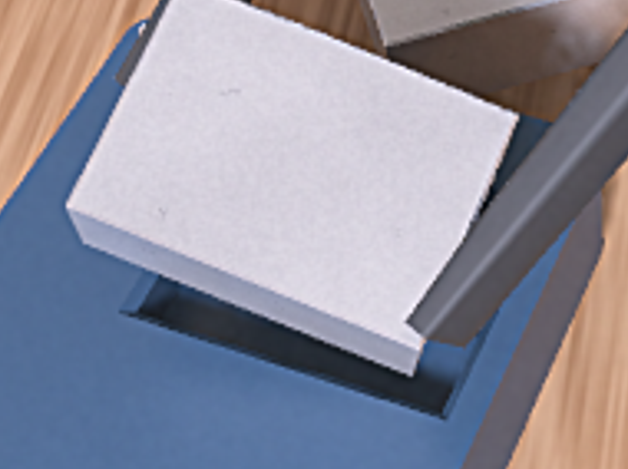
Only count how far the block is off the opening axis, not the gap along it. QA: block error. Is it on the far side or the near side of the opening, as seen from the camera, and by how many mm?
Far side, 1.5 mm
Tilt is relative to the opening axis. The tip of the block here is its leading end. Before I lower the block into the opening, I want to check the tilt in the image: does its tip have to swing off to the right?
Yes
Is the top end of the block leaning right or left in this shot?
Right.
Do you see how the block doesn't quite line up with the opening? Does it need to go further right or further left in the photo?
It needs to go further right.
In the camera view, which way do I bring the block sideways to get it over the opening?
To the right
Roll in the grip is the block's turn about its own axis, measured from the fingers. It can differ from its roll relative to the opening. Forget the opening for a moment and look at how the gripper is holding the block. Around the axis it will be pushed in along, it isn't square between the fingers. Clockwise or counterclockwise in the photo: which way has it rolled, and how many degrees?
counterclockwise, 22 degrees
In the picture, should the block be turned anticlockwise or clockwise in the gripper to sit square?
clockwise
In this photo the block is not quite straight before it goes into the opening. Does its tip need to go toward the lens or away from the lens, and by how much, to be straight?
Toward the lens, 22°
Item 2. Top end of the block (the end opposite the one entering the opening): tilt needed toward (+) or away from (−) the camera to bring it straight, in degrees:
-22°
